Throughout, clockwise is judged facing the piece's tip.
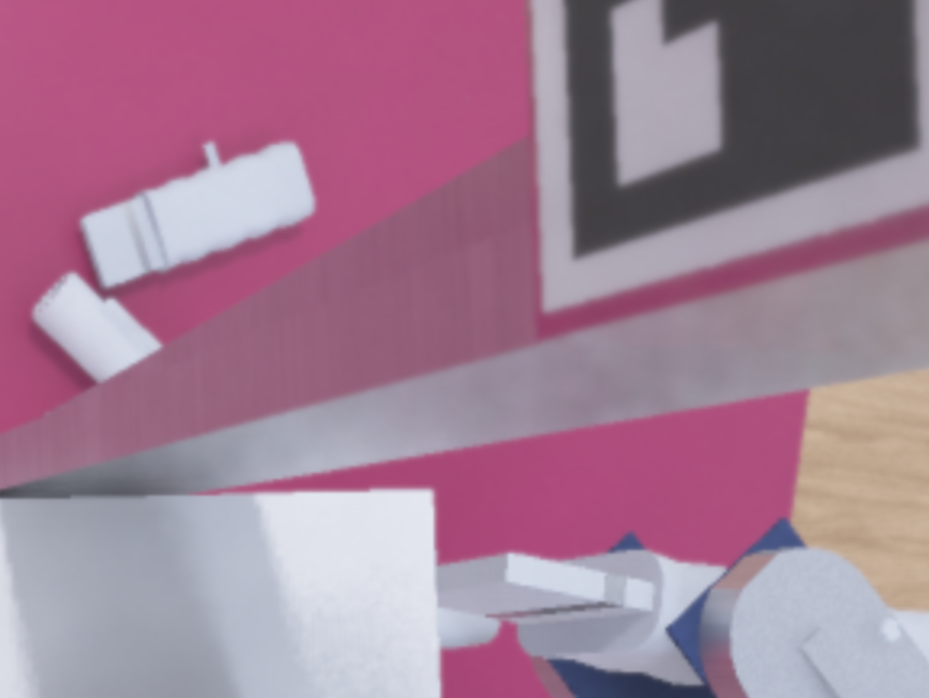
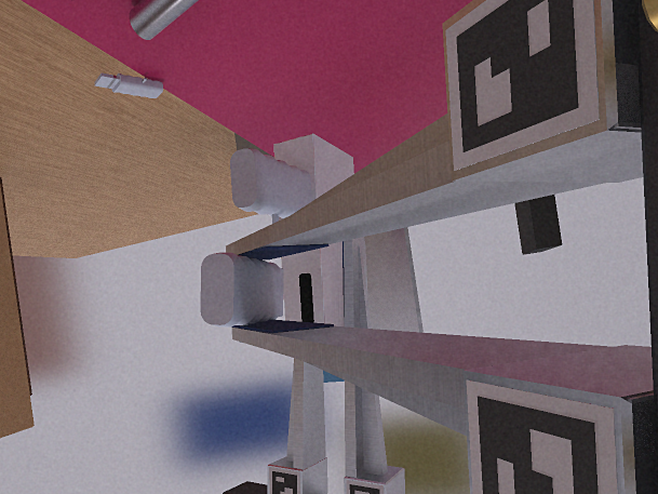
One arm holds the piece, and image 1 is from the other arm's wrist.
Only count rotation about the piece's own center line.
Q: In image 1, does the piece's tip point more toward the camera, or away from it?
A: Toward
